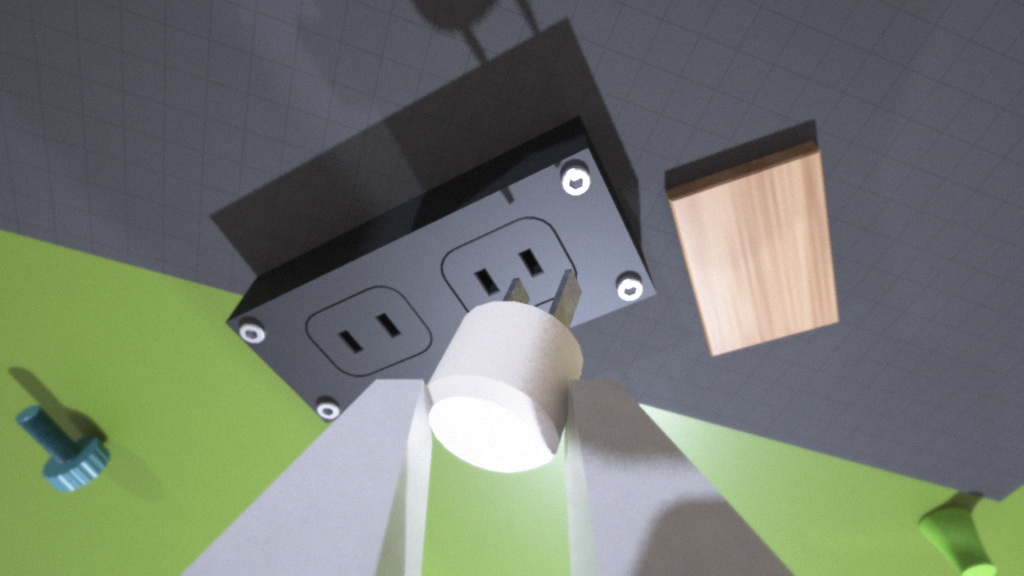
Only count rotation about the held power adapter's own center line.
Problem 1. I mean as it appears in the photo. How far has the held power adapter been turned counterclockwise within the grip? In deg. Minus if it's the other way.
25
